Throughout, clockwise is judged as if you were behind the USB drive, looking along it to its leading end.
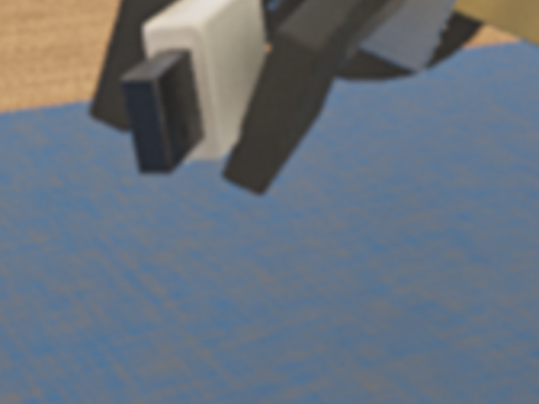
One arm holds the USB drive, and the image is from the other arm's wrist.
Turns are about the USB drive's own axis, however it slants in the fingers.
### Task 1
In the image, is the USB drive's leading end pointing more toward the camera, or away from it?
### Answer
Toward
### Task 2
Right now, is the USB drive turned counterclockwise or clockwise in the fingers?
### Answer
Clockwise
